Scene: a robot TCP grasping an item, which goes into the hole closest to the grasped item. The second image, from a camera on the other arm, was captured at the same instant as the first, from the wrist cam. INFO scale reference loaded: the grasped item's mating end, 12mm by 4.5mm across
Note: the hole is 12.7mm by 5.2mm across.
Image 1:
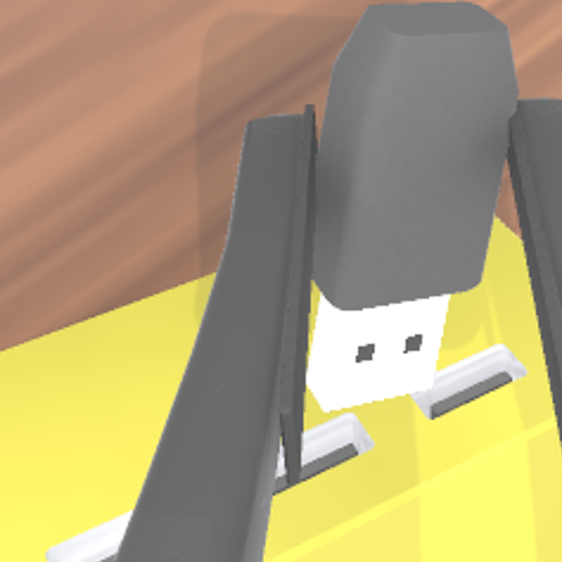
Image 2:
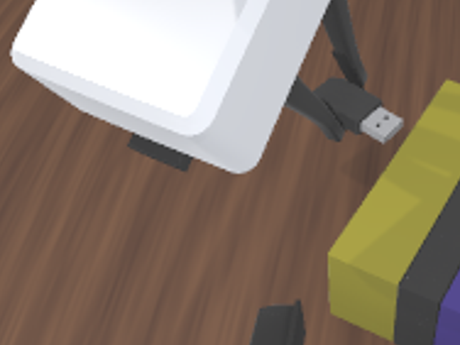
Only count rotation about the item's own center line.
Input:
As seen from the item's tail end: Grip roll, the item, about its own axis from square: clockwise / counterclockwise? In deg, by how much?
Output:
counterclockwise, 28 deg
